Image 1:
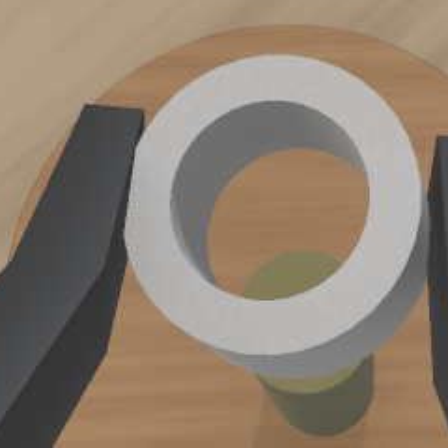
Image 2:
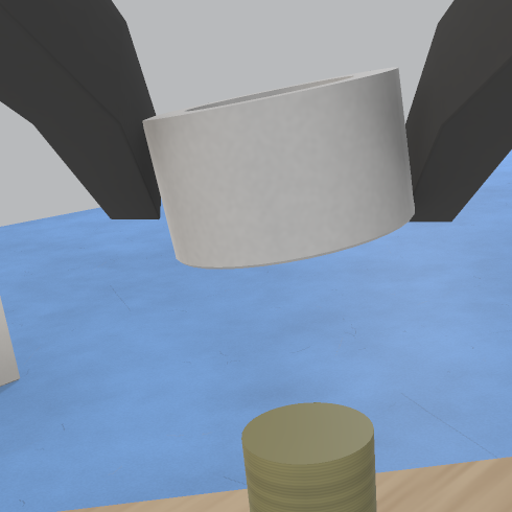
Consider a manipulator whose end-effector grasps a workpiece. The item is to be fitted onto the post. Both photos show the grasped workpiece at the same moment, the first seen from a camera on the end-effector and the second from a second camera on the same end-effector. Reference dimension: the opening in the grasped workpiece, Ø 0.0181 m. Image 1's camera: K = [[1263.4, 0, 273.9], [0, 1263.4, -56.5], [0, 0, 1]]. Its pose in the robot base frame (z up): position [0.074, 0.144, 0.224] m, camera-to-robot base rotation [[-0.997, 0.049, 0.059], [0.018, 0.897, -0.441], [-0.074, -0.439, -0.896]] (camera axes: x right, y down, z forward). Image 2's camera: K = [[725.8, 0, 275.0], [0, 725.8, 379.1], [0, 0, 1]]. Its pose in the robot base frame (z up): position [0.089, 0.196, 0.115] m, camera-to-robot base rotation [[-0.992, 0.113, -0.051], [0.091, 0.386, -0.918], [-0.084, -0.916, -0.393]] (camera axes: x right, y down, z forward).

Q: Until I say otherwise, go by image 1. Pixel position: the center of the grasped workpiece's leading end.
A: x=295, y=236
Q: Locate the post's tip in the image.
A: x=303, y=320
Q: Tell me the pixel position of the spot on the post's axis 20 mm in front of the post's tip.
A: x=292, y=286
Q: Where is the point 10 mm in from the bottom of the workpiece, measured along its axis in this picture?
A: x=278, y=210
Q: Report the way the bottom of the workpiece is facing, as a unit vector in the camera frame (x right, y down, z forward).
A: [0.18, 0.44, 0.88]
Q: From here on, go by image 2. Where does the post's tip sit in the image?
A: x=307, y=430
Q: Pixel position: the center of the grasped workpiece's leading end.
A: x=293, y=232
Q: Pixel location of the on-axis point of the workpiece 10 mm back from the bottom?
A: x=277, y=140
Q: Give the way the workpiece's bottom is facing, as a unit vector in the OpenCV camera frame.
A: [0.19, 0.90, 0.39]
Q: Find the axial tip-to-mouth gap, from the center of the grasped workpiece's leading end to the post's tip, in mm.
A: 22.9 mm
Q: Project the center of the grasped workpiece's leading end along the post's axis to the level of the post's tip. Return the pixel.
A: x=307, y=415
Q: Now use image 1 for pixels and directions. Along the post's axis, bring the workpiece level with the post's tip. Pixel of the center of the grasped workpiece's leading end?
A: x=307, y=282
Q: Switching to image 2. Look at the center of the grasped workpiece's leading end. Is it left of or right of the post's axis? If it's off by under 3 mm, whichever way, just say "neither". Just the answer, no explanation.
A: neither
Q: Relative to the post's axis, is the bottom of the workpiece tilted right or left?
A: right
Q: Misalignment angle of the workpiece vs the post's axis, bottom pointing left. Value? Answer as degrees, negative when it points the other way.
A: -6.0
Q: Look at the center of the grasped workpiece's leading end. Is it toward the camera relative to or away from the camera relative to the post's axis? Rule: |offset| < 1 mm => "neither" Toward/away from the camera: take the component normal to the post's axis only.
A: away
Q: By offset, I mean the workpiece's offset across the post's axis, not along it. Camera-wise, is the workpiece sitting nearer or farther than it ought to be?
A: farther
